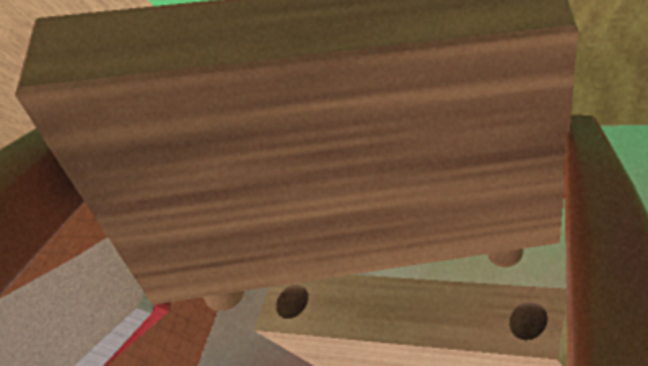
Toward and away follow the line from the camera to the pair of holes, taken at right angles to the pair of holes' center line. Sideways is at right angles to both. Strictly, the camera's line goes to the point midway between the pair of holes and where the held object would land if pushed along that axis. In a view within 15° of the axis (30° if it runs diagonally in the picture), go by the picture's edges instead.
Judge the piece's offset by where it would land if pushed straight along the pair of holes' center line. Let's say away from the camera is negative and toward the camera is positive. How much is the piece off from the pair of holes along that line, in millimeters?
-3 mm
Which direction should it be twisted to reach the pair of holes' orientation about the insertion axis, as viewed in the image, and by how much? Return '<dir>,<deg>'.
clockwise,22.9
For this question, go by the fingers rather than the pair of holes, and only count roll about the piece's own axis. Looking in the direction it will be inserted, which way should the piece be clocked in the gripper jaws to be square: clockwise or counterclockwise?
Clockwise
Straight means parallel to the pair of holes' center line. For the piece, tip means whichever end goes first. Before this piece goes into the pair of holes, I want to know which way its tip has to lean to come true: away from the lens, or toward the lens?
Toward the lens
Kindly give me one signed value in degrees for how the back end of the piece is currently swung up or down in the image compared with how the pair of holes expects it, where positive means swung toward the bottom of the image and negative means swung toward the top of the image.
-18.0°
